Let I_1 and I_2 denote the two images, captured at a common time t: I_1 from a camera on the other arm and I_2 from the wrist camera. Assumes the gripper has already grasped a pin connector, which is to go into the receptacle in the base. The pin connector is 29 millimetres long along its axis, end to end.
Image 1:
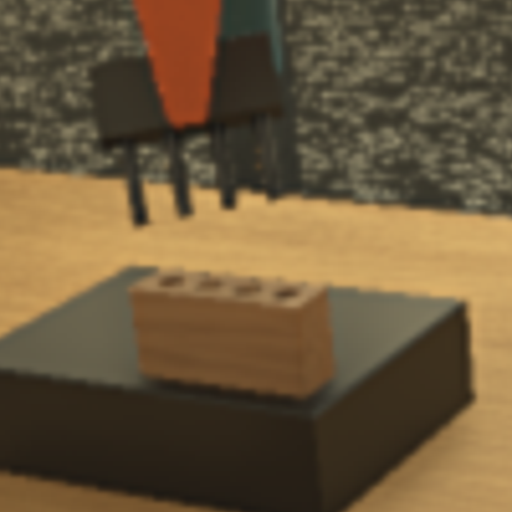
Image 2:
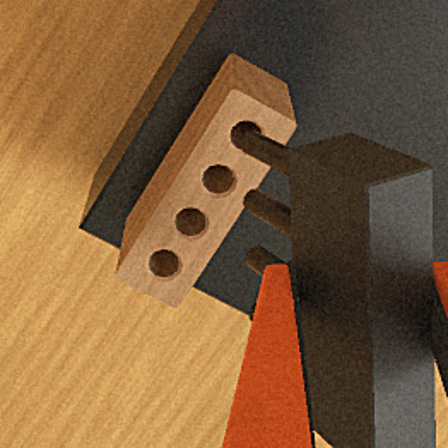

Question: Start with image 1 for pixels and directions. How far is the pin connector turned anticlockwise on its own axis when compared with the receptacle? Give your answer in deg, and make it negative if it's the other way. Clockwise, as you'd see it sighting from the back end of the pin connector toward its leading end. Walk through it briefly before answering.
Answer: Across its leading end, its midline runs from (133, 226) to (282, 197)
Matched to the receptacle, that would run from (150, 232) to (268, 190)
So it's rolled about 32° anticlockwise
=> +32
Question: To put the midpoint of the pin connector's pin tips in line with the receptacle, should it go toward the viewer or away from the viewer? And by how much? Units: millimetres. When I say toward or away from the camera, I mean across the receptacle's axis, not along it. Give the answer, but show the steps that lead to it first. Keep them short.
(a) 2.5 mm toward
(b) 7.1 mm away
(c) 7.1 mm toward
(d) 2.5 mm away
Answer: Image 1: leading end at (208, 212), receptacle at (227, 287)
Image 2: leading end at (254, 228), receptacle at (204, 202)
Let g be the gap along the axis, d the offset away from image 1's camera, and s the offset to the right in image 1
s ≈ -1.8 mm
In image 1 it looks 13.5 mm out along the axis: 0.95 g + 0.32 d = 13.5
In image 2 it looks 6.8 mm across the axis (right is positive): 0.99 d + 0.1 s = 6.8
Solving: g = 11.8 mm, d = 7.1 mm
=> c
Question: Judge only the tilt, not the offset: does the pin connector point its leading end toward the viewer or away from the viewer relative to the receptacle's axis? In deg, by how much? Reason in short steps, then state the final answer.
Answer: If it were straight, the pin connector would be seen about 74° from end-on
It's seen about 103° from end-on
Its back end leans 103 - 74 = 29° away from the viewer, so its leading end points toward the viewer
=> Toward, 29°
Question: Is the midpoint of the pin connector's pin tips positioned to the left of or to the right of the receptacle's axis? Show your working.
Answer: Leading end at (208, 212), receptacle at (227, 287)
Gap along the axis ≈ 11.9 mm
Pushed straight in, it lands at (215, 275)
Its miss has a component of 10.2 px to the left
Scale that way ≈ 5.66 px/mm
Offset = 10.2 / 5.66 = 1.8 mm
=> Left
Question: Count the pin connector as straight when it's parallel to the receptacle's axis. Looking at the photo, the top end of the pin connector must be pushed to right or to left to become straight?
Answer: right
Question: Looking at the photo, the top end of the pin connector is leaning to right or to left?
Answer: left
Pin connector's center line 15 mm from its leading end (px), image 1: (193, 131)
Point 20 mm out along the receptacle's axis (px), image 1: (214, 177)
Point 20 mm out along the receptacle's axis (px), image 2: (202, 278)
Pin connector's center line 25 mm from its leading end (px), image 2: (376, 308)
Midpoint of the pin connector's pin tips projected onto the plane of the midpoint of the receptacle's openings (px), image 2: (250, 187)
